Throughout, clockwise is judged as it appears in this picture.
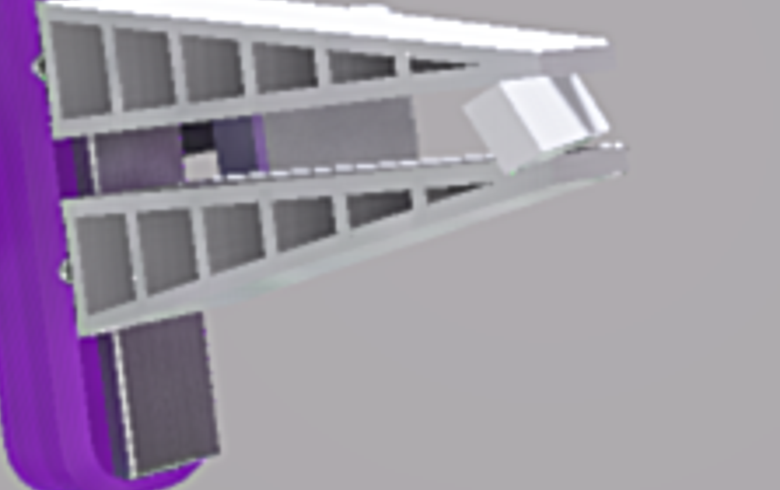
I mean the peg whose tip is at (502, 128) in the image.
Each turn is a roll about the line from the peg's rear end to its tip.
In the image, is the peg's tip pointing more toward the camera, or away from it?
Toward
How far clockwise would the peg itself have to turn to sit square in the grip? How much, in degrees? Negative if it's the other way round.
+26
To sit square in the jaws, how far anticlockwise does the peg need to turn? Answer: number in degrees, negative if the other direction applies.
-26
